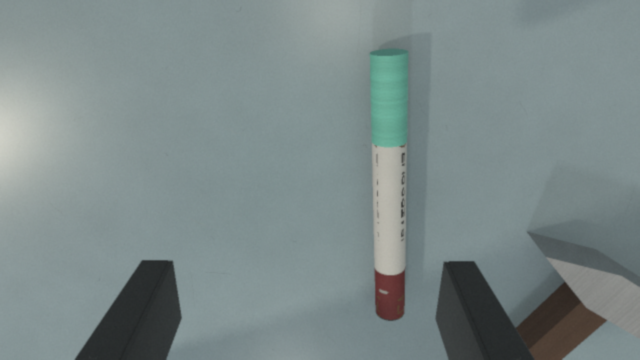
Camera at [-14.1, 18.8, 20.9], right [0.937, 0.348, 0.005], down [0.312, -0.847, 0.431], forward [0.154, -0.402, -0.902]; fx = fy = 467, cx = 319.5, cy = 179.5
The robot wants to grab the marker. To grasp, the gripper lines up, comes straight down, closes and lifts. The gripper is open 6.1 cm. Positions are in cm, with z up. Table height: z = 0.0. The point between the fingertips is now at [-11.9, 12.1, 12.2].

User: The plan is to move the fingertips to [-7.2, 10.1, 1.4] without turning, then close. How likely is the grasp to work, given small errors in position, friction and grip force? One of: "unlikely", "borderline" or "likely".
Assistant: borderline

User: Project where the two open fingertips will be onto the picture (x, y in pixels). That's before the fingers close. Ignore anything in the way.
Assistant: [327, 203] and [455, 203]

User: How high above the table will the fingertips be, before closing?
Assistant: 1.4 cm
